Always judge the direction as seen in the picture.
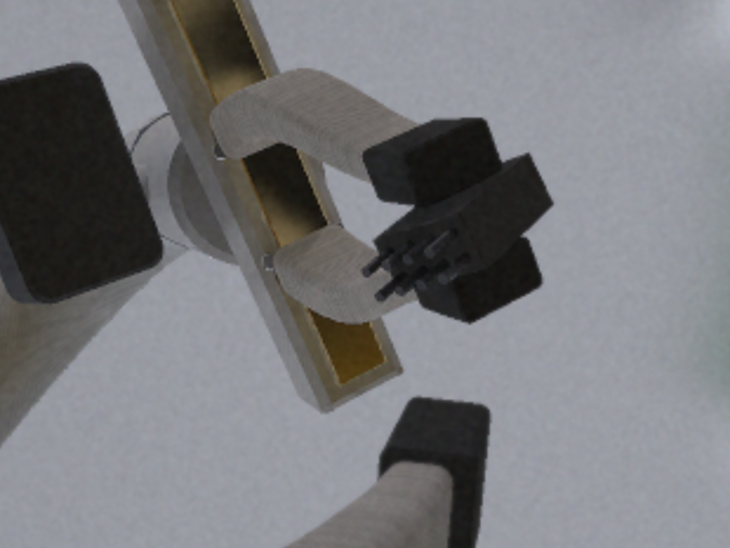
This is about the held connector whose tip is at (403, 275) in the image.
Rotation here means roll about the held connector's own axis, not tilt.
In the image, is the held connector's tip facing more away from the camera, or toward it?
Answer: Toward

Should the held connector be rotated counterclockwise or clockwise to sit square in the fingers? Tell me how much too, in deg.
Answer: Clockwise, 6°

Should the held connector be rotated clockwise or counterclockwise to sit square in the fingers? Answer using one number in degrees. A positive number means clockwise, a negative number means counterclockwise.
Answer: 6
